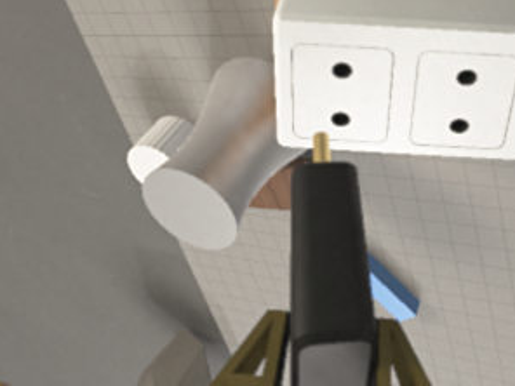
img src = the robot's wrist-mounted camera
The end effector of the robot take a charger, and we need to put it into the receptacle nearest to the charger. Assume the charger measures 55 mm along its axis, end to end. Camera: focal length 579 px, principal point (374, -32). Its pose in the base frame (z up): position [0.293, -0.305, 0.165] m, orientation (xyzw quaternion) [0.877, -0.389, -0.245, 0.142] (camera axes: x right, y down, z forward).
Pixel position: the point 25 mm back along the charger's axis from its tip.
(324, 245)
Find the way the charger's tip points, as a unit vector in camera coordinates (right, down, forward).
[-0.12, -0.52, 0.85]
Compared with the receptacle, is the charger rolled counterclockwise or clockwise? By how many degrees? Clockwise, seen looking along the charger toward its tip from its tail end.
2° clockwise
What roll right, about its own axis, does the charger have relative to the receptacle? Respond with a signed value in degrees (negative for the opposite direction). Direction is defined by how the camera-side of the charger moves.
2
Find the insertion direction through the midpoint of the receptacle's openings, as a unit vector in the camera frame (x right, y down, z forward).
[0.03, -0.48, 0.88]
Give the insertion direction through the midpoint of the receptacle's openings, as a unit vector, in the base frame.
[-0.17, 0.24, -0.96]
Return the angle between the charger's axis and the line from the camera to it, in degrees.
49
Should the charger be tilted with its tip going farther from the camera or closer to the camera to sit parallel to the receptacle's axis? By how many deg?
2° farther
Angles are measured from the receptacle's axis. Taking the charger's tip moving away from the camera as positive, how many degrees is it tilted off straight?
-2°
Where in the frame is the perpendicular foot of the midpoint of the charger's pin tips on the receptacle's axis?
(334, 151)
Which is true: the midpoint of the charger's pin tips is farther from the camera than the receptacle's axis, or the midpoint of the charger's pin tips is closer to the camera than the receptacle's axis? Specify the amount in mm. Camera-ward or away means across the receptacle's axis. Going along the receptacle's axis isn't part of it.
3.8 mm farther
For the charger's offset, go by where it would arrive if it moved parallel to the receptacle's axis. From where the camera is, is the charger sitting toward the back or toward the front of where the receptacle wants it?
back
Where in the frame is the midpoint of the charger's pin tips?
(319, 160)
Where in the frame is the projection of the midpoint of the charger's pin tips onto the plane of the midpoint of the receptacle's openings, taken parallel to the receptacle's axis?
(327, 103)
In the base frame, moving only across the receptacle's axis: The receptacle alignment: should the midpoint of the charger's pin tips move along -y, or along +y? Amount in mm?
1.2 mm -y
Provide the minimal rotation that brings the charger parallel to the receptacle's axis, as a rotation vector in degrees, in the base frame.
[-9, -3, 1]
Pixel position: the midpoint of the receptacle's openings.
(341, 95)
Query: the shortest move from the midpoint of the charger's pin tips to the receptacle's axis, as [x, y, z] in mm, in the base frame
[5.1, -1.2, -1.2]
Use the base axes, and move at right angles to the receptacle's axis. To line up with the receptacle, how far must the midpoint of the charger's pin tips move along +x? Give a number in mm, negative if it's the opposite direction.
5.1
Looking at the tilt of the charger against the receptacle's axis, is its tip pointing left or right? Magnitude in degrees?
9° left
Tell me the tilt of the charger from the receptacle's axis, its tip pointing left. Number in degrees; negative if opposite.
9
